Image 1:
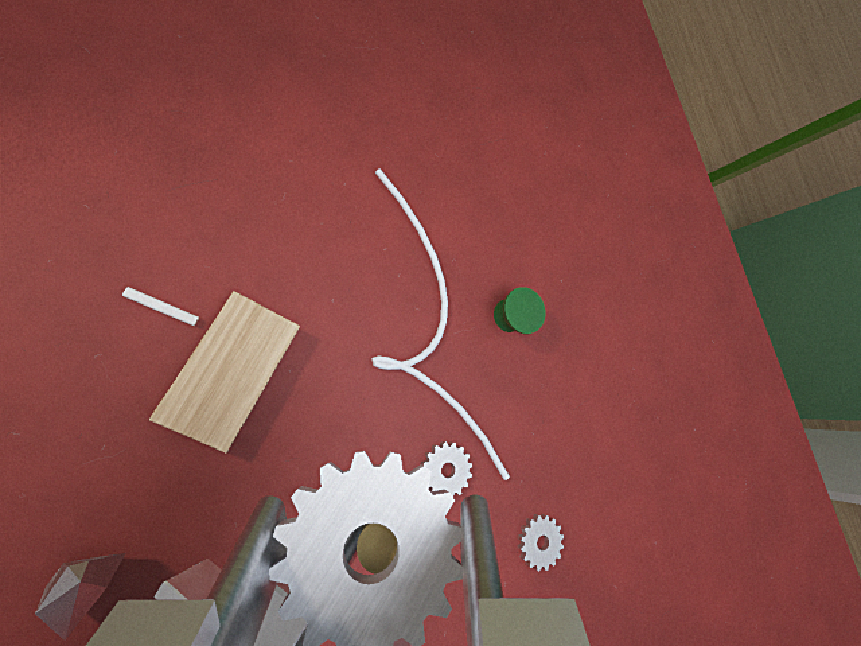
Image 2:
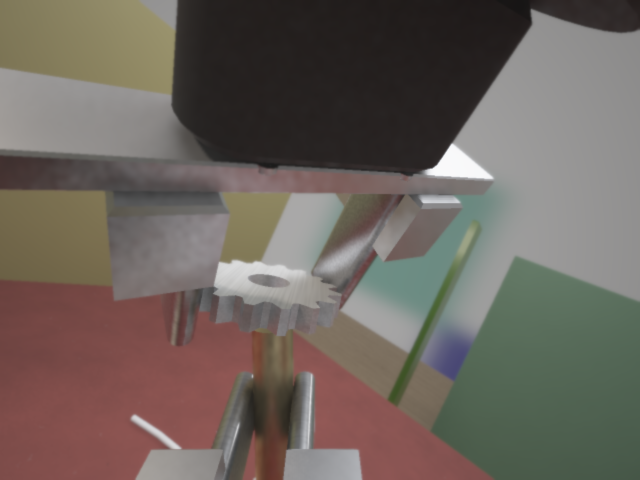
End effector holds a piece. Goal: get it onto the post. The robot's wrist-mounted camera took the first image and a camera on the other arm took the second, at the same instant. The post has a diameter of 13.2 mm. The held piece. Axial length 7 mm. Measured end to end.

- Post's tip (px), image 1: (381, 546)
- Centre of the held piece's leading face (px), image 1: (370, 545)
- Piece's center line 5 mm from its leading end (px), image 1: (371, 550)
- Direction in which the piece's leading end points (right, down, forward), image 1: [-0.15, 0.25, 0.96]
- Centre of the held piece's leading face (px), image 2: (265, 302)
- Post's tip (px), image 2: (272, 324)
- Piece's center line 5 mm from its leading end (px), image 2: (267, 287)
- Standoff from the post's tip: 0.0075 m
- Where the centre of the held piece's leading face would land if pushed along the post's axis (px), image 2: (265, 324)
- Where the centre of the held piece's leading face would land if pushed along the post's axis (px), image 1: (374, 542)
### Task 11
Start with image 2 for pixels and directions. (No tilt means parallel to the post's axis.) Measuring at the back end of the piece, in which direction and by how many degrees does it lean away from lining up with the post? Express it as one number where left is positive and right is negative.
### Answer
-11°
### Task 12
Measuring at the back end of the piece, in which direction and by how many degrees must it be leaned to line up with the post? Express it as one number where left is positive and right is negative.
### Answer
+11°
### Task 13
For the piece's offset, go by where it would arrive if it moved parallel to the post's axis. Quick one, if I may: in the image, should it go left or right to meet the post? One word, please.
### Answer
right
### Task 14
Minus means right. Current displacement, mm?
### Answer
2.1 mm
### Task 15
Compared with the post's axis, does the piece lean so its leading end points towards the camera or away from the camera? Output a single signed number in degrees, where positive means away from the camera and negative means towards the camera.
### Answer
2
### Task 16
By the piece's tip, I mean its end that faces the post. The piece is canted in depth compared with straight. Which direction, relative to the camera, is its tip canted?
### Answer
Away from the camera
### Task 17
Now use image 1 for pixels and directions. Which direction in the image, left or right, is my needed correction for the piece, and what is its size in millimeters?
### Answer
Right, 1.8 mm
